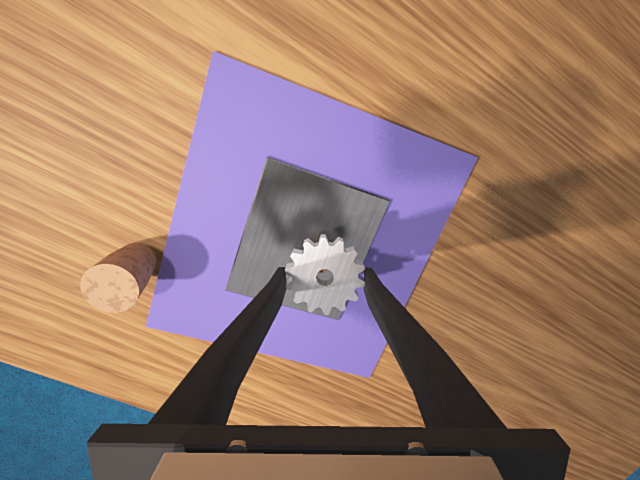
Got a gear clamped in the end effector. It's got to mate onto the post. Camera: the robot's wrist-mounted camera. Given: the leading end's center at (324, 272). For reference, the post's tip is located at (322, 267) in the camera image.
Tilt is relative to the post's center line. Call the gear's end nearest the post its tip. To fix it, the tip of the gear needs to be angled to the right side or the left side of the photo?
It needs to be angled to the left side.

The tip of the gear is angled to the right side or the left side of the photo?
It is angled to the right side.

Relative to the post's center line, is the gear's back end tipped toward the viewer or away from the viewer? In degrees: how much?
Toward, 8.0°

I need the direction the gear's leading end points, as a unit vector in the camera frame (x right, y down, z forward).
[0.01, -0.24, 0.97]

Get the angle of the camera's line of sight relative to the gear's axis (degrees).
19.0°

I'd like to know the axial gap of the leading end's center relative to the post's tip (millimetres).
6.3 mm

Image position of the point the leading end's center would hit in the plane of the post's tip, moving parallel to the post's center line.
(323, 267)

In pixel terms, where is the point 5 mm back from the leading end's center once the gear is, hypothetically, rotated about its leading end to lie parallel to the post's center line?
(326, 276)
